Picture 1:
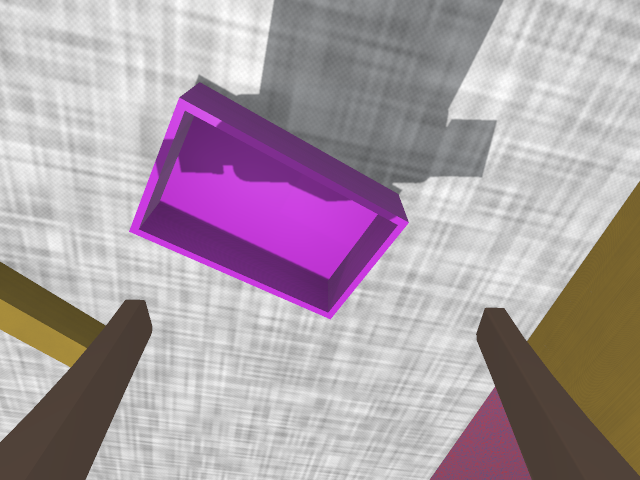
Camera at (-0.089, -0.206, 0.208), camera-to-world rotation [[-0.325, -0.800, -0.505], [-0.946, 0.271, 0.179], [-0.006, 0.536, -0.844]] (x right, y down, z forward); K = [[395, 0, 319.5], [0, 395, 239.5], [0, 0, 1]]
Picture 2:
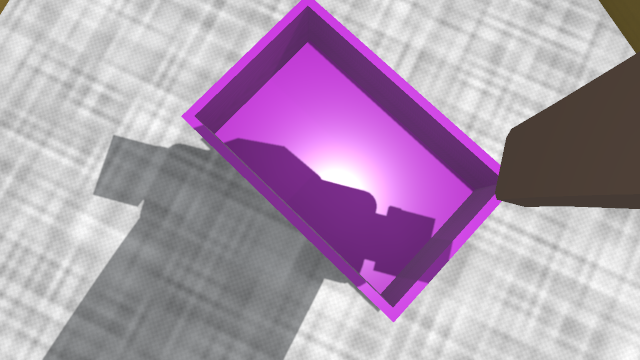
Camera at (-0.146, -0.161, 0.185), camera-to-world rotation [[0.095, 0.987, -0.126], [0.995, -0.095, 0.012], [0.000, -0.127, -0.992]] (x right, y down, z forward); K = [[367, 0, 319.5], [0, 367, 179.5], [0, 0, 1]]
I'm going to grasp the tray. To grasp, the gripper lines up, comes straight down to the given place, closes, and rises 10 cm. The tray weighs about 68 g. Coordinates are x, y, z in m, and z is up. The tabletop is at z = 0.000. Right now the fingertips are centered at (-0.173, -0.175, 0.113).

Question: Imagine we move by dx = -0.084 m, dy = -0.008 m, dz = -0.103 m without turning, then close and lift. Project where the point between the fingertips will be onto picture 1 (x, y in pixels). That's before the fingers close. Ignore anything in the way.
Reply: (372, 294)

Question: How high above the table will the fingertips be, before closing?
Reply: 0.010 m

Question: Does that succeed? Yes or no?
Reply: No
